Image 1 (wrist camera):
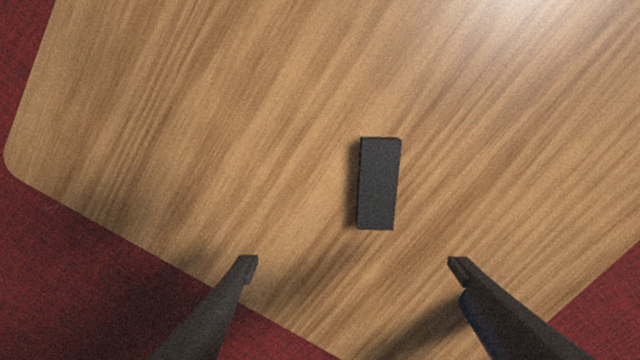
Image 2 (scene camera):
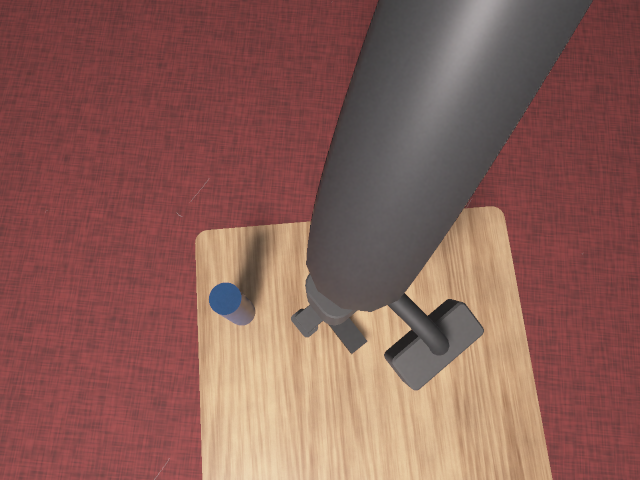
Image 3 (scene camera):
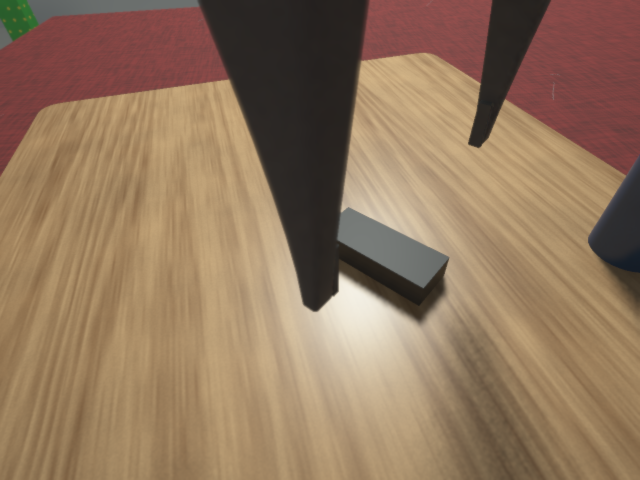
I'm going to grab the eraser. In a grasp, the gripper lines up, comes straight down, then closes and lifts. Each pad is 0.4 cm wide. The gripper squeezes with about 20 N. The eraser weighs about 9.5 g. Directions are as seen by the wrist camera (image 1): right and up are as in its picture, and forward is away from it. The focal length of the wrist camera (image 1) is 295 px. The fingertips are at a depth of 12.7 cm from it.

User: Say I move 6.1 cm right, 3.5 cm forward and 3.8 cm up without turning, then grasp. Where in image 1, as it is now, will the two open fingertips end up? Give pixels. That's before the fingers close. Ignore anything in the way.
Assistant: (381, 172) and (530, 172)

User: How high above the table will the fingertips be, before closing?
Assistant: 0.6 cm

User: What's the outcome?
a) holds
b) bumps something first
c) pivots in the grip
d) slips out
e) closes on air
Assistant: b

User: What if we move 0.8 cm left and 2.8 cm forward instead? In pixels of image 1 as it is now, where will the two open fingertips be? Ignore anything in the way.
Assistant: (255, 244) and (409, 245)

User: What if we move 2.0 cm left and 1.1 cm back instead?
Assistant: (201, 265) and (406, 267)

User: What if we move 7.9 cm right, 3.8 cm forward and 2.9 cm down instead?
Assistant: (412, 291) and (559, 293)

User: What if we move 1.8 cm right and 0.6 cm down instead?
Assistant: (301, 272) and (490, 274)
